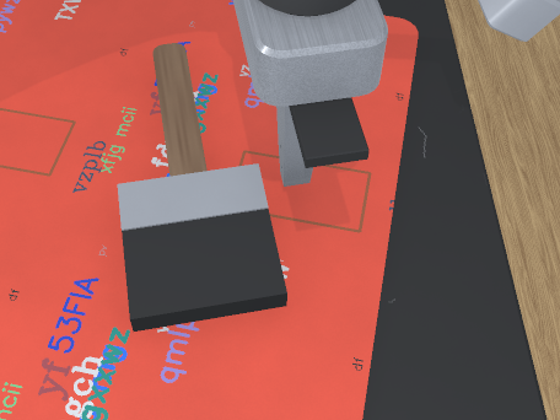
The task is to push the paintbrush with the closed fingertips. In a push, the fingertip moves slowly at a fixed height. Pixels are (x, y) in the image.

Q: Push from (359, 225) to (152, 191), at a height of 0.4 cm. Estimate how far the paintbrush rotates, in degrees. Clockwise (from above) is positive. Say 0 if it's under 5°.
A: 0
